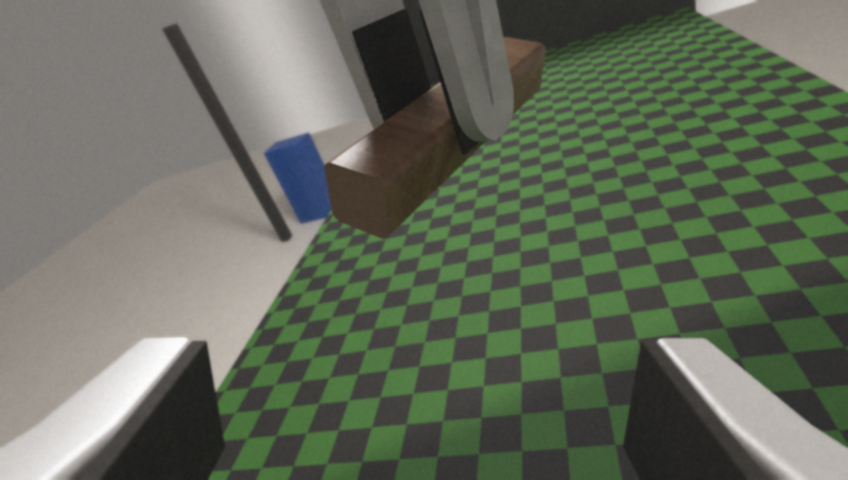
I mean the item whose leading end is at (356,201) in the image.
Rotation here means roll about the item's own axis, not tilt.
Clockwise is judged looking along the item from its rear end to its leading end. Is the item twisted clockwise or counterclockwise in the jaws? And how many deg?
counterclockwise, 21 degrees
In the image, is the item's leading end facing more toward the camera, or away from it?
toward
